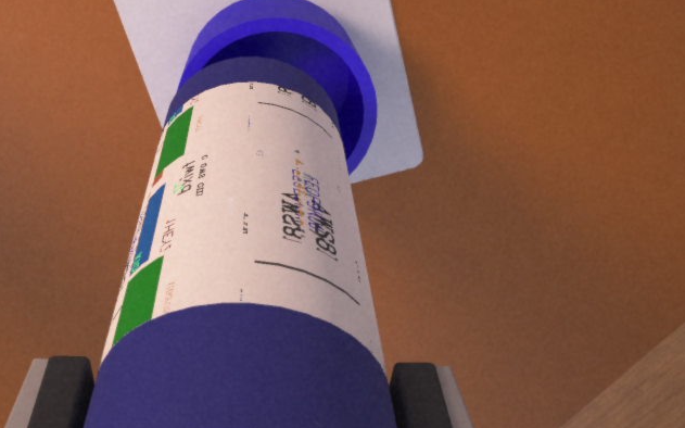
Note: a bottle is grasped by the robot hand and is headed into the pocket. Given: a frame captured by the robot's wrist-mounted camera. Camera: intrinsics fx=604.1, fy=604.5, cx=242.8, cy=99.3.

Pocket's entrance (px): (275, 117)
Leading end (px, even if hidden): (251, 131)
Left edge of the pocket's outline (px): (187, 120)
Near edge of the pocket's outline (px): (273, 31)
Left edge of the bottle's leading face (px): (172, 132)
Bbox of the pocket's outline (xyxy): [187, 32, 363, 194]
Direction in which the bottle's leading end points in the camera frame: [0.03, -0.51, 0.86]
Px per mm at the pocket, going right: 2.7
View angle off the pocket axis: 22.9 degrees
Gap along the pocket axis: 9.0 mm
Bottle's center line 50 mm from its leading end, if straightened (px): (250, 204)
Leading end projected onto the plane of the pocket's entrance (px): (251, 121)
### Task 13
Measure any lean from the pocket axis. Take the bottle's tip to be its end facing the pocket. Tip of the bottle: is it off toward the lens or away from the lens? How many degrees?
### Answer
Toward the lens, 9.4°
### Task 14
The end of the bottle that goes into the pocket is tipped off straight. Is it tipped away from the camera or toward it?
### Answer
toward
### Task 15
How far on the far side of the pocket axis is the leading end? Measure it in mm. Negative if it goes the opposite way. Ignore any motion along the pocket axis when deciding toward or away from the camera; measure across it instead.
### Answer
1.2
